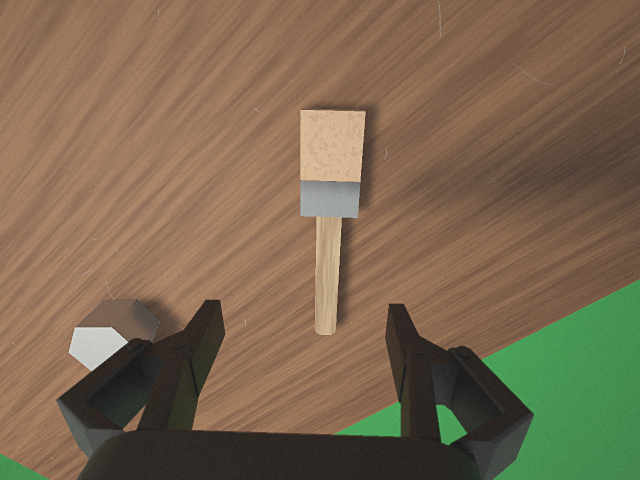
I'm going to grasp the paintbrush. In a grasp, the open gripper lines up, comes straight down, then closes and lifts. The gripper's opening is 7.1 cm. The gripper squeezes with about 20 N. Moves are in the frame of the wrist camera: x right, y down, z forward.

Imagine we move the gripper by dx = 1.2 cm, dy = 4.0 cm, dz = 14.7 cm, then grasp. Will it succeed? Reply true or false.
true

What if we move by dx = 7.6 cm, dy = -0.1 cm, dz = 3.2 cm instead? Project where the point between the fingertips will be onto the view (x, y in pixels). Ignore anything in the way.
[450, 302]

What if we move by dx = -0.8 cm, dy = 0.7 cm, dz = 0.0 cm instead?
[286, 336]

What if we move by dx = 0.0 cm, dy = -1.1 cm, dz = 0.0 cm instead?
[304, 293]

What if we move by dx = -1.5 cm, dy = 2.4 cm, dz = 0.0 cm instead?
[270, 375]
